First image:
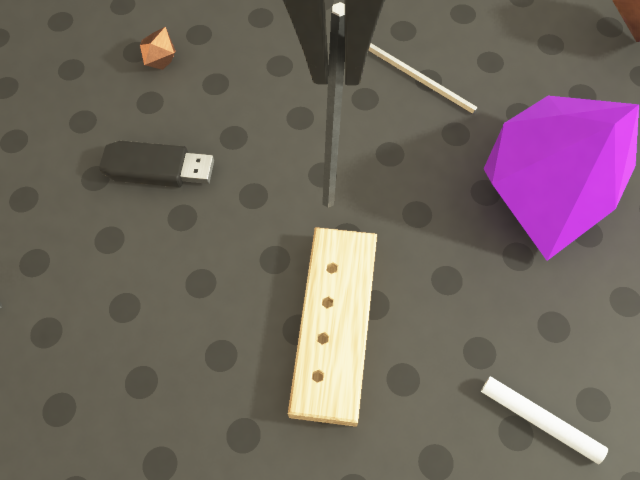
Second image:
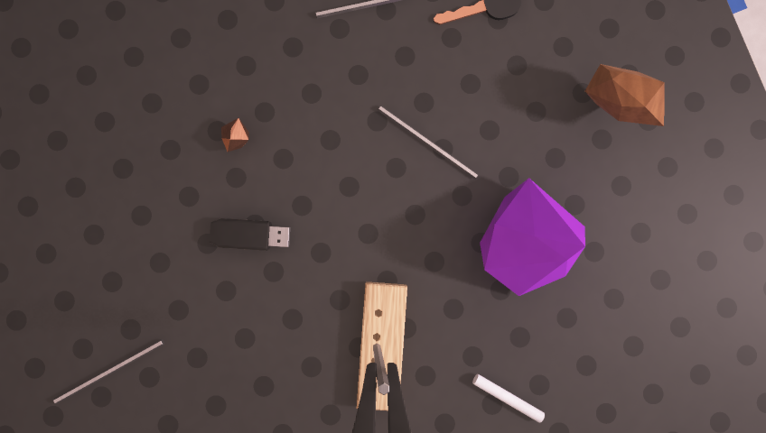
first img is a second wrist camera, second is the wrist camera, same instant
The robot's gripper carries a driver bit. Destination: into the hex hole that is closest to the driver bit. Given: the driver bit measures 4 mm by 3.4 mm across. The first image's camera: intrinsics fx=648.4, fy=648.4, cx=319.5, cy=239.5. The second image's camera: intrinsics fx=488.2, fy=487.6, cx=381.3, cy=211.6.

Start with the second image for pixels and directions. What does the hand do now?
Swing the driver bit's back end 2° left and 4° down in the image, pivoting on its leading end. Roll it 4° clockwise, as seen from its back end. Move the driver bit 1 mm right and 4 mm up in the image. Then slide it straight in.
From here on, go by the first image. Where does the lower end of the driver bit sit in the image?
(328, 202)
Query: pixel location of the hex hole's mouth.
(331, 267)
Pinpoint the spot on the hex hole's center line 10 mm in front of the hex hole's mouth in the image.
(331, 258)
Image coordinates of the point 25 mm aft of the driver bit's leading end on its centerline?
(331, 153)
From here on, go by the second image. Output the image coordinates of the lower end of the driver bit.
(376, 347)
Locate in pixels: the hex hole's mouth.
(378, 313)
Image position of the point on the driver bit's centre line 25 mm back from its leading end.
(378, 358)
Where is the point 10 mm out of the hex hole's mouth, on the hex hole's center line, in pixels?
(378, 316)
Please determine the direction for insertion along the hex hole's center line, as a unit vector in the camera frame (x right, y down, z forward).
[0.00, 0.03, 1.00]
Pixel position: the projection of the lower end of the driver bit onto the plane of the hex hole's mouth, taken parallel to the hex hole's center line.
(377, 320)
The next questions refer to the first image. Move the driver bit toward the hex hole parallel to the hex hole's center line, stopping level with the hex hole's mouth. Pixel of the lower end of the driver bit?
(329, 278)
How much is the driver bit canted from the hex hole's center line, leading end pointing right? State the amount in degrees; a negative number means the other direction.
-2
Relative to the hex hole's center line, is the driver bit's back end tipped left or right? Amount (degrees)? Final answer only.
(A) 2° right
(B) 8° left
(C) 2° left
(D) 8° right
A
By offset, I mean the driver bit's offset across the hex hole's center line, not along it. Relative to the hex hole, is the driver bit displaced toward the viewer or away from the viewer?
Toward the viewer
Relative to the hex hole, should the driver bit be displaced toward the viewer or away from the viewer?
Away from the viewer
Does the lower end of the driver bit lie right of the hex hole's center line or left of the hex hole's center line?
Left
